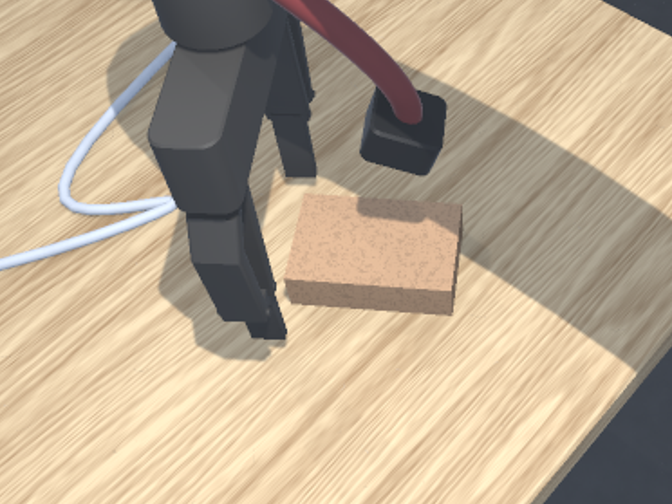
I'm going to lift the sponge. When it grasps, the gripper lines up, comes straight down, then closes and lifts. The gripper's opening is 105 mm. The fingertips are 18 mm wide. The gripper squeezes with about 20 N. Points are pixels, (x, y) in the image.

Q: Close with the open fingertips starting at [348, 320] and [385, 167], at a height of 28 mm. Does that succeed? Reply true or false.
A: false
